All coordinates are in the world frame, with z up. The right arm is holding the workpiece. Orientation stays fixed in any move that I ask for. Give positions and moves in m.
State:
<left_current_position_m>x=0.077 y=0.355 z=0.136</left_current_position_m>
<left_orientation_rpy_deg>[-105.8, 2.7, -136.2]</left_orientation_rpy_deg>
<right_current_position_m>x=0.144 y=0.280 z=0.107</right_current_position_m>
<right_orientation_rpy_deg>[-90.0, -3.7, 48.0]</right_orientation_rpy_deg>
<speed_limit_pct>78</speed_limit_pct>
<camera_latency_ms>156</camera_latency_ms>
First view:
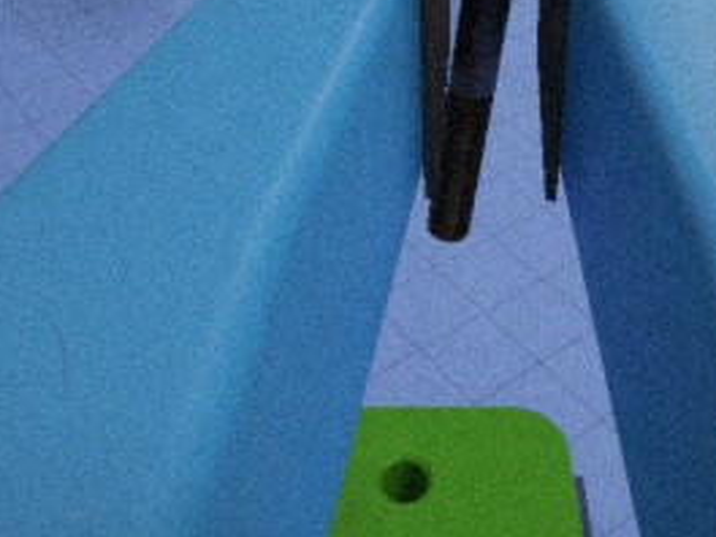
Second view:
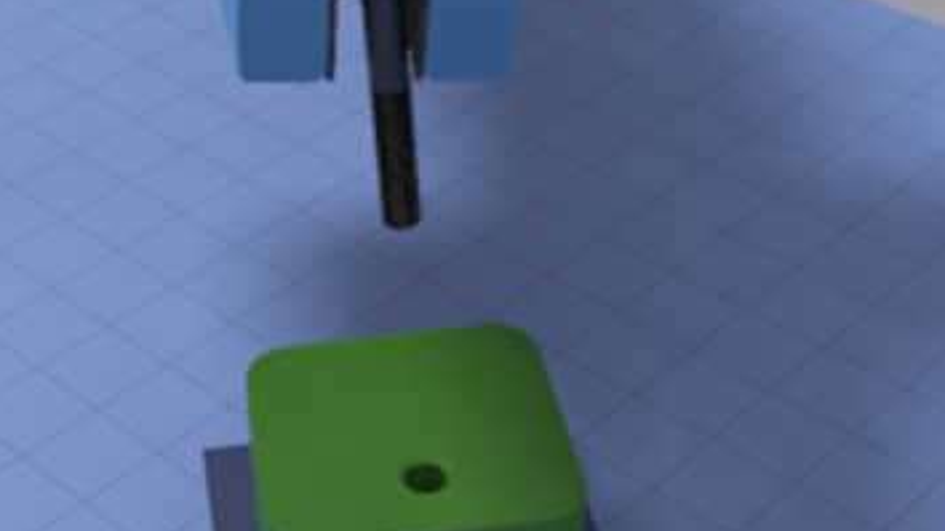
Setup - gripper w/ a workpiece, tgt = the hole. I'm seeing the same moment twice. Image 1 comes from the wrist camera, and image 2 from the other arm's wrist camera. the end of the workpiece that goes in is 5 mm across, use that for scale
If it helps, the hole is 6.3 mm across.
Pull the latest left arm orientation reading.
[-105.8, 2.7, -136.2]

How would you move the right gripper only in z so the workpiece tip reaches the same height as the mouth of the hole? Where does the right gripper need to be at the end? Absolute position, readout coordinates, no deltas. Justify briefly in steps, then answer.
Now at x=0.144 y=0.280 z=0.107
Move by x=0.000 y=0.000 z=-0.043
x: 0.144 + 0.000 = 0.144
y: 0.280 + 0.000 = 0.280
z: 0.107 - 0.043 = 0.064
Final answer: x=0.144 y=0.280 z=0.064

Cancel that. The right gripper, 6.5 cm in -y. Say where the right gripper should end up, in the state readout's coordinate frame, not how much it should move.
x=0.144 y=0.215 z=0.107
